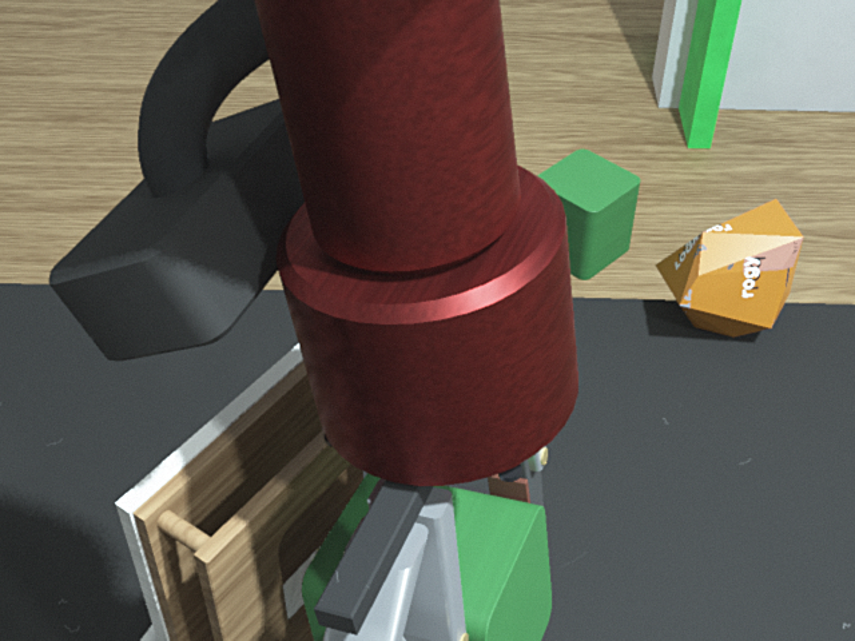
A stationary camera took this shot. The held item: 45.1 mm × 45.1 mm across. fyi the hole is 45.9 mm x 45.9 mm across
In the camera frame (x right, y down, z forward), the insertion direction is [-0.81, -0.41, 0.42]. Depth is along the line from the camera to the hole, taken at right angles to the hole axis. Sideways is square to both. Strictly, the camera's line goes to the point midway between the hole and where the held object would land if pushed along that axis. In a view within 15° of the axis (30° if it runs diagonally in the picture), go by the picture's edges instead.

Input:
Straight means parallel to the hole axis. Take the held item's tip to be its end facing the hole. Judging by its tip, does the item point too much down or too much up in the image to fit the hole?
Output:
down
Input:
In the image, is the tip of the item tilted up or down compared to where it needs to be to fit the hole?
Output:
down
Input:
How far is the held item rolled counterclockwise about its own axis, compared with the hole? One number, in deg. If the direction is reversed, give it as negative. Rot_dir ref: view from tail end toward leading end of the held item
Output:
-4
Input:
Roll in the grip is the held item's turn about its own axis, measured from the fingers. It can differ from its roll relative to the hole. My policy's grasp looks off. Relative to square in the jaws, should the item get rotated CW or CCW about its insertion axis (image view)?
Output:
CCW
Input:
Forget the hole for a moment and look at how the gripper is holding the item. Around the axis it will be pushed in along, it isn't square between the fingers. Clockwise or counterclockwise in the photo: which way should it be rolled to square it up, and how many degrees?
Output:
counterclockwise, 4 degrees
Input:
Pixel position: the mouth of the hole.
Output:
(338, 533)
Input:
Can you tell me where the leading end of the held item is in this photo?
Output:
(350, 576)
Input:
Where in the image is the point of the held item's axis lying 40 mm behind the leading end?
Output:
(487, 610)
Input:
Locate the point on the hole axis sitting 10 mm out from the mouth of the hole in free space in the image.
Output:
(366, 550)
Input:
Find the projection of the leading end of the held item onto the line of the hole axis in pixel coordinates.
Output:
(364, 549)
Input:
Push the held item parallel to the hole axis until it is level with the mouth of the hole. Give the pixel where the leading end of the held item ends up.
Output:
(325, 560)
